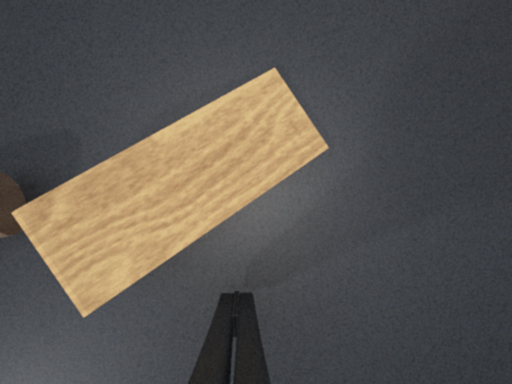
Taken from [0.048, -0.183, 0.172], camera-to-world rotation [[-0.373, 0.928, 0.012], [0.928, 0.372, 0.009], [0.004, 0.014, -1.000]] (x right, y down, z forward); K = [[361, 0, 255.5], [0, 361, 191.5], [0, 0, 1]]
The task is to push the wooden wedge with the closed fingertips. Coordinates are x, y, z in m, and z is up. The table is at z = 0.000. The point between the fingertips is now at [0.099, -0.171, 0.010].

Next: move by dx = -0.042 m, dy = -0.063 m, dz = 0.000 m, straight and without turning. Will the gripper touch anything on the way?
Yes
